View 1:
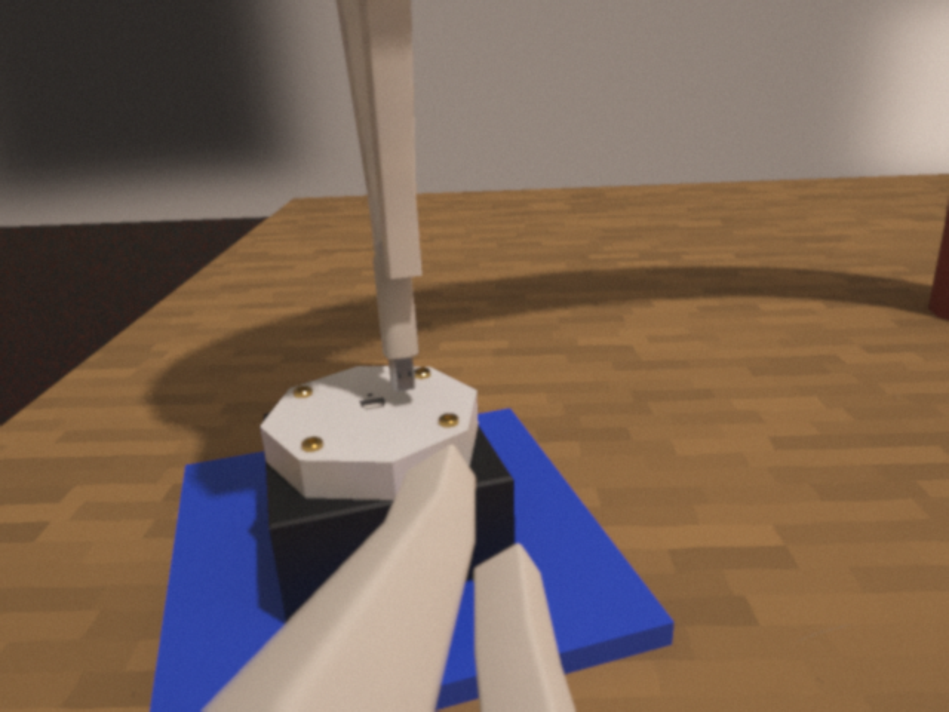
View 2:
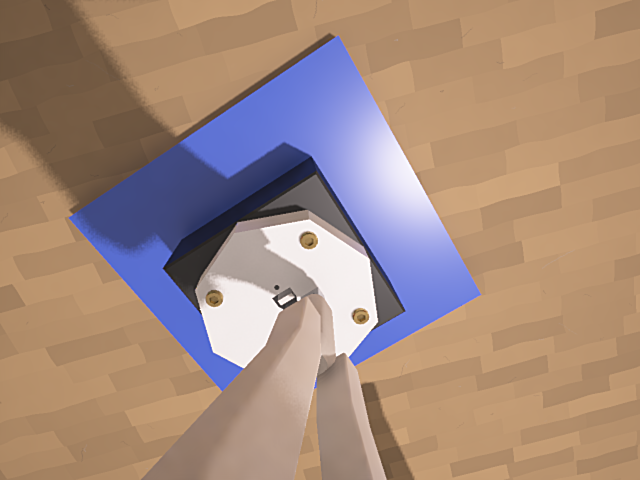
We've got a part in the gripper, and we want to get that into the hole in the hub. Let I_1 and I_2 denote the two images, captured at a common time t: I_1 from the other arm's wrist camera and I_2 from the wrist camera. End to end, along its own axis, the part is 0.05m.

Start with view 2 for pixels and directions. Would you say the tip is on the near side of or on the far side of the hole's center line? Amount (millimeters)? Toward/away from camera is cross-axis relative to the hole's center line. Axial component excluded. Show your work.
View 2: tip at [314, 299], hole at [286, 300]
View 1: tip at [404, 388], hole at [373, 403]
Let g be the gap along the axis, d the offset away from view 2's camera, and s the offset to the right in view 2
s ≈ 11.0 mm
In view 2 it looks -0.1 mm out along the axis: 0.46 g + 0.88 d - 0.06 s = -0.1
In view 1 it looks 4.1 mm out along the axis: 0.9 g - 0.41 d - 0.17 s = 4.1
Solving: g = 5.6 mm, d = -2.3 mm
So: near side, 2.3 mm
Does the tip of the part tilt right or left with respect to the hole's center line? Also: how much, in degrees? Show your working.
Tip at [314, 299]
10 mm back along its center line: [314, 309]
If it were straight, that would be at [316, 312]
The difference has a component of 1.8 px left
At about 2.77 px/mm, that's 1.8 / 2.77 = 0.6 mm
Its rear end leans asin(0.6 / 10) = 3° that way, so its tip points right
So: right, 3°
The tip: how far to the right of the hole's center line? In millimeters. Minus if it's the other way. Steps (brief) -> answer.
Tip at [314, 299], hole at [286, 300]
Gap along the axis ≈ 5.6 mm
Pushed straight in, it lands at [313, 292]
Its miss has a component of 27.8 px right
Scale that way ≈ 2.54 px/mm
Offset = 27.8 / 2.54 = 10.9 mm
So: 10.9
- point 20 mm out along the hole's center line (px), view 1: [367, 350]
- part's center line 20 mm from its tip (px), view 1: [398, 330]
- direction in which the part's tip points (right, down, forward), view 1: [0.07, 0.96, 0.26]
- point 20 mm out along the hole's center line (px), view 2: [286, 326]
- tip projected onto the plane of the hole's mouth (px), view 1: [405, 402]
